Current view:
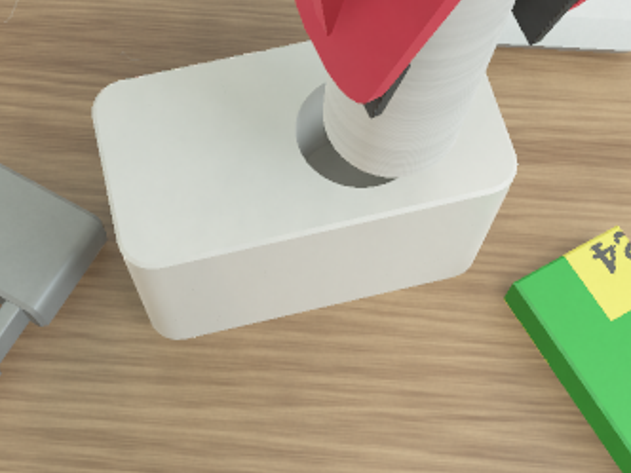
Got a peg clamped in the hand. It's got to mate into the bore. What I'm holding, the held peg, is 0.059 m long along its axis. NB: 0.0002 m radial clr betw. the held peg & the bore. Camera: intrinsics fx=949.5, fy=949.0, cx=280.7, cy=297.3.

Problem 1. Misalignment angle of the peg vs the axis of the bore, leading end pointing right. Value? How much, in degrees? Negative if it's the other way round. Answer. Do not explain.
-2
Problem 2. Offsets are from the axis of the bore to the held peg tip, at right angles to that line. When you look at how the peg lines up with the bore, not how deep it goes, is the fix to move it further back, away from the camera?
Yes
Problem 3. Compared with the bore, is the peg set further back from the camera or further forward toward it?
Further forward
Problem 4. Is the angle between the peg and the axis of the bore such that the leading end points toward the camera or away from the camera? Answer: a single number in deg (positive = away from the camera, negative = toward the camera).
3
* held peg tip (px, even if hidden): (390, 120)
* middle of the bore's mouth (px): (359, 129)
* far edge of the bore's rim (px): (369, 75)
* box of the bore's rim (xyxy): [295, 74, 424, 187]
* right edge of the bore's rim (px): (424, 139)
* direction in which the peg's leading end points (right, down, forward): [-0.01, 0.28, 0.96]
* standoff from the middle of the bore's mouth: 10 mm
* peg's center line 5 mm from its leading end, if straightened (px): (393, 103)
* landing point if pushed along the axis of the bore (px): (384, 151)
